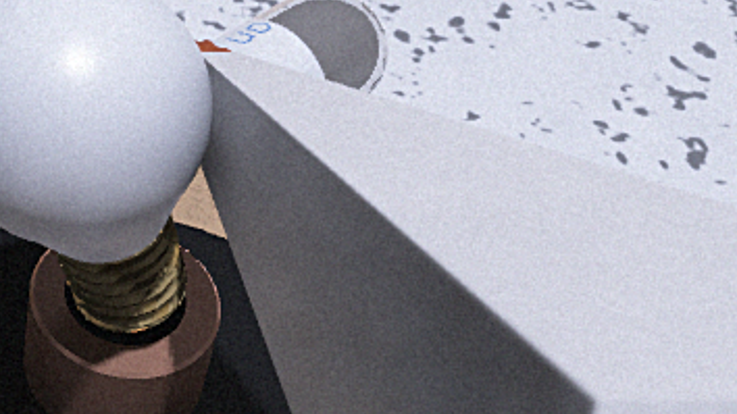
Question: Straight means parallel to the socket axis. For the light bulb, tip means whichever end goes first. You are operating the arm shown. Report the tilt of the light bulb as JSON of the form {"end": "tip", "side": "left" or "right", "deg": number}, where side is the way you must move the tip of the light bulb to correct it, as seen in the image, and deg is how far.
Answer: {"end": "tip", "side": "left", "deg": 17}
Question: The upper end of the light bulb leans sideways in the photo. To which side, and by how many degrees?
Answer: Left, 17°
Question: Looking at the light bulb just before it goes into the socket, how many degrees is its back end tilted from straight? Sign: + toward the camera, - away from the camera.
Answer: +6°
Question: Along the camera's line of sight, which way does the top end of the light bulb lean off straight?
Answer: Toward the camera
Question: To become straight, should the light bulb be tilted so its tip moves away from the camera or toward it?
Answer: It should be tilted so its tip moves toward the camera.
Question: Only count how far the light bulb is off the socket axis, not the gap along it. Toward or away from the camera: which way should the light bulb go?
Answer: Away from the camera
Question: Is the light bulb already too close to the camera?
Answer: Yes
